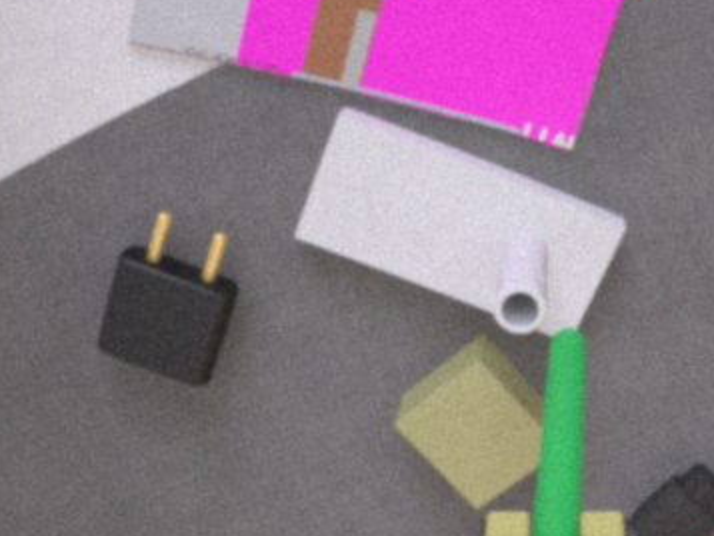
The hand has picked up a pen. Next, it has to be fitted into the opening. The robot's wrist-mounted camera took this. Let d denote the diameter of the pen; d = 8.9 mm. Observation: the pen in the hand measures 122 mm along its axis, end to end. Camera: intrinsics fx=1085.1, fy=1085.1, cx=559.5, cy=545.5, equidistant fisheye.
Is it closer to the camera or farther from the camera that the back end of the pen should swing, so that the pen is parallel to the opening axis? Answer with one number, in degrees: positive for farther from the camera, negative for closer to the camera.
0
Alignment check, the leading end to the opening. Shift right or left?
Left
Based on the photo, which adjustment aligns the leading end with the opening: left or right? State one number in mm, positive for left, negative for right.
+13
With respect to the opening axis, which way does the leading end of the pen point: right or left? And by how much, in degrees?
2° right
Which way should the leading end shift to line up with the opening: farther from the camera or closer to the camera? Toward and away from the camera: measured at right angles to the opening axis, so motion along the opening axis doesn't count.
Closer
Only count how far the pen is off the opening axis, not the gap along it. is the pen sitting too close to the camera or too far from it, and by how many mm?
too far from the camera, 5 mm
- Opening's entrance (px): (519, 309)
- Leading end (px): (569, 327)
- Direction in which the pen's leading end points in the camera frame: [0.03, -0.56, 0.83]
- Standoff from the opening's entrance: 0 mm
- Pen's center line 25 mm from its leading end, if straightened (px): (570, 367)
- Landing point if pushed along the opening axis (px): (569, 327)
